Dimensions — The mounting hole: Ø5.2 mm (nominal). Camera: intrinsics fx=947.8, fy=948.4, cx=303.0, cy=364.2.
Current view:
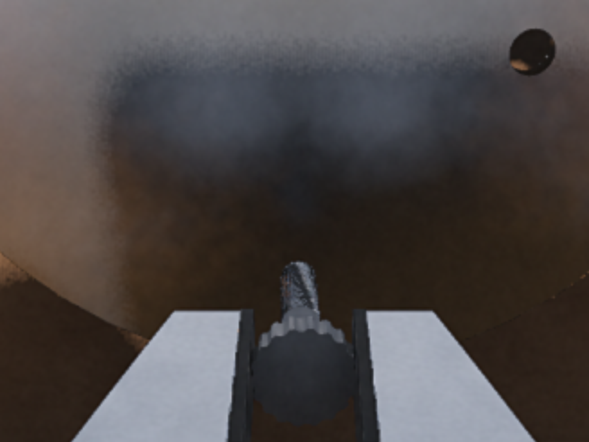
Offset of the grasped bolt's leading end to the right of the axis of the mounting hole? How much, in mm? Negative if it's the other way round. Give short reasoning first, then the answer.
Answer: Tip at (298, 277), mounting hole at (532, 52)
Gap along the axis ≈ 10.2 mm
Pushed straight in, it lands at (298, 240)
Its miss has a component of 279.1 px to the left
Scale that way ≈ 8.71 px/mm
Offset = 279.1 / 8.71 = 32.0 mm
Answer: -32.0
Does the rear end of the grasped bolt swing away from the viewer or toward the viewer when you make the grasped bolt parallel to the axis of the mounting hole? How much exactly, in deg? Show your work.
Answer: Tip at (298, 277)
20 mm back along its center line: (302, 348)
If it were straight, that would be at (299, 370)
The difference has a component of 19.6 px toward the viewer
At about 9.19 px/mm, that's 19.6 / 9.19 = 2.1 mm
Its rear end leans asin(2.1 / 20) = 6° that way, so its tip points away from the viewer
Answer: Away, 6 degrees
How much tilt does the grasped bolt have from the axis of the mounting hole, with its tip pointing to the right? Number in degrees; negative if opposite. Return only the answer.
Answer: -3
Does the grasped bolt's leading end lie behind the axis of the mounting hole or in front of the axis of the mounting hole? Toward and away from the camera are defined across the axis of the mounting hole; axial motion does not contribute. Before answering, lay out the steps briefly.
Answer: Tip at (298, 277), mounting hole at (532, 52)
Gap along the axis ≈ 10.2 mm
Pushed straight in, it lands at (298, 240)
Its miss has a component of 101.0 px away from the viewer
Scale that way ≈ 8.19 px/mm
Offset = 101.0 / 8.19 = 12.3 mm
Answer: Behind
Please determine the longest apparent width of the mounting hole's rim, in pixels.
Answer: 50 px
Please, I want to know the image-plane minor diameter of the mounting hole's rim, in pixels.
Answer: 44 px
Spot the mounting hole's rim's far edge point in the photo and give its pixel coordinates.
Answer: (537, 74)
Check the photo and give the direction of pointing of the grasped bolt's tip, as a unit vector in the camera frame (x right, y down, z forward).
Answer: [-0.02, -0.42, 0.91]
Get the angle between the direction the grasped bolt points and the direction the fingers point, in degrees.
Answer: 11 degrees
